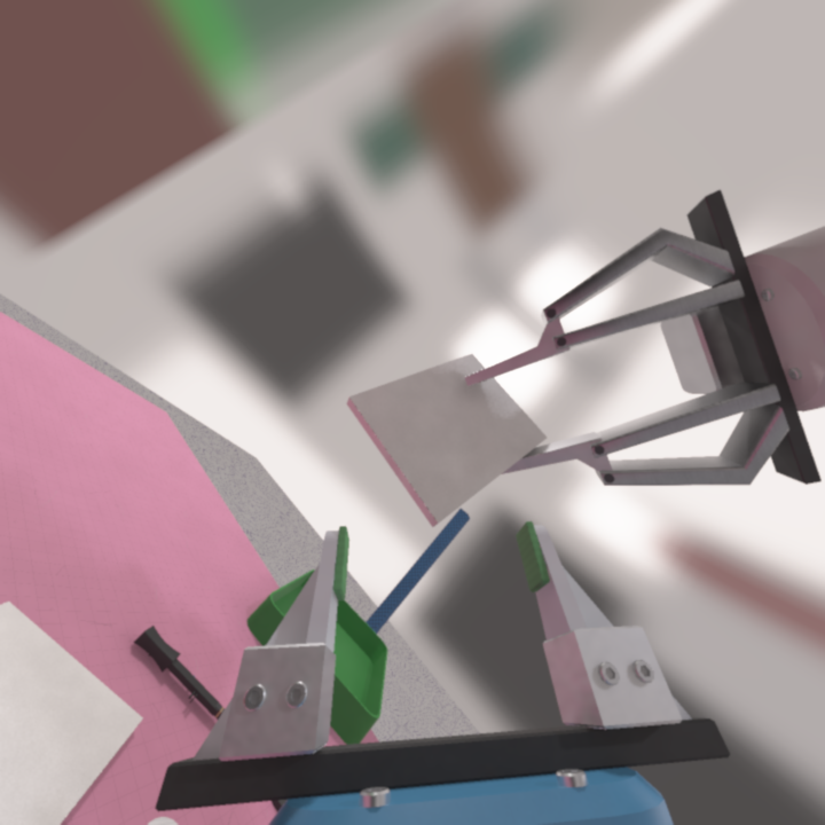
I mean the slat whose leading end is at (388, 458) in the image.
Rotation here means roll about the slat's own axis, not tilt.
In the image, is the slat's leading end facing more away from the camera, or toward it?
toward
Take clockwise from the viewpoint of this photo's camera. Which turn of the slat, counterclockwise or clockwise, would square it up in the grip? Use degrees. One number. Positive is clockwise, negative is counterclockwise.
24
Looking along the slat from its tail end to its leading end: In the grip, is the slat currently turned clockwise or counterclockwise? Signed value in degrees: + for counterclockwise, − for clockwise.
-24
